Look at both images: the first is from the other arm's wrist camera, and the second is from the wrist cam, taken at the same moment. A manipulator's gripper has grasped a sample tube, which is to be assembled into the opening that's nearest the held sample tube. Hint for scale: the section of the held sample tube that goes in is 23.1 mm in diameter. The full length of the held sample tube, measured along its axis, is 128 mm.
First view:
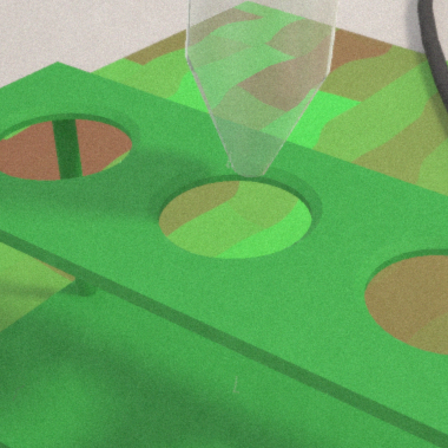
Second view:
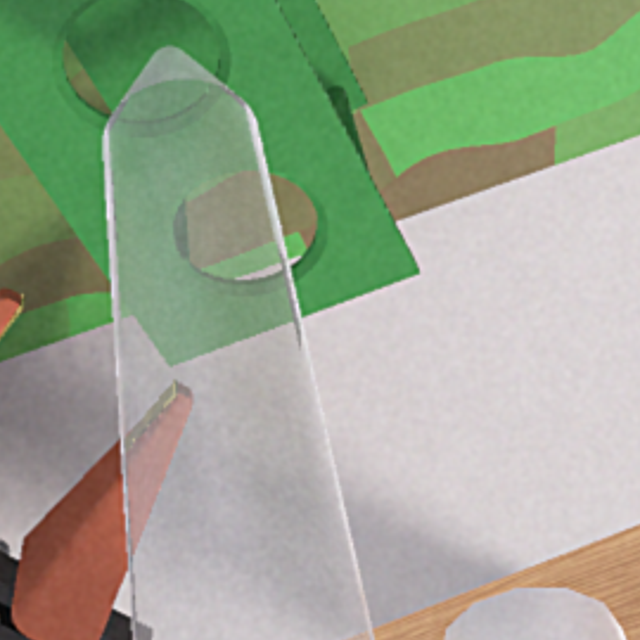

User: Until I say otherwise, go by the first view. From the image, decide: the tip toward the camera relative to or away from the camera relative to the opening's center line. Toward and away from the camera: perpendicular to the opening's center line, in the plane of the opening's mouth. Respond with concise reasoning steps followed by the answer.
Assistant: The first view: tip at (249, 168), opening at (235, 207)
The second view: tip at (169, 61), opening at (141, 63)
Let g be the gap along the axis, d the offset away from the first view's camera, and s the offset to the right in the first view
s ≈ 2.6 mm
In the first view it looks 6.7 mm out along the axis: 0.84 g + 0.55 d - 0.01 s = 6.7
In the second view it looks -0.3 mm out along the axis: 0.52 g - 0.76 d + 0.39 s = -0.3
Solving: g = 4.7 mm, d = 5.0 mm
Answer: away
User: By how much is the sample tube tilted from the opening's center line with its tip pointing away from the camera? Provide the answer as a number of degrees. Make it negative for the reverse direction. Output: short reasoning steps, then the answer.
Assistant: If it were straight, the sample tube would be seen about 59° from end-on
It's seen about 57° from end-on
Its back end leans 59 - 57 = 2° toward the camera, so its tip points away from the camera
Answer: 2
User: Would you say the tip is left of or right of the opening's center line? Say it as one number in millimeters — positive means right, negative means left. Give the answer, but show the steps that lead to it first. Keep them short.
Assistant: Tip at (249, 168), opening at (235, 207)
Gap along the axis ≈ 4.7 mm
Pushed straight in, it lands at (250, 191)
Its miss has a component of 14.9 px right
Scale that way ≈ 5.79 px/mm
Offset = 14.9 / 5.79 = 2.6 mm
Answer: 2.6
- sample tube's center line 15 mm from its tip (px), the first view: (256, 91)
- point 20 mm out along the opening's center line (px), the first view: (233, 101)
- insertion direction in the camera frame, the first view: [-0.04, 0.82, 0.57]
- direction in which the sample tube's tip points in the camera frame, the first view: [-0.12, 0.79, 0.60]
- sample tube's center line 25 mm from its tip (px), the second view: (183, 160)
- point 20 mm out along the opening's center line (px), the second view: (142, 131)
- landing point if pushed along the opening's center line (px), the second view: (168, 46)
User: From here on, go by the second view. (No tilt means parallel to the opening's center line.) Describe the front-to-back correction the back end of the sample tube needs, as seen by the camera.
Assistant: Leaning toward the camera
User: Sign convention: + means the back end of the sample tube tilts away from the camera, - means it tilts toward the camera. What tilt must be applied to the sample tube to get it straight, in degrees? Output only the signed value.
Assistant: -4
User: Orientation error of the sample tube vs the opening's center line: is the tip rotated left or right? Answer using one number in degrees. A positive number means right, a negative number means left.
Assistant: -3
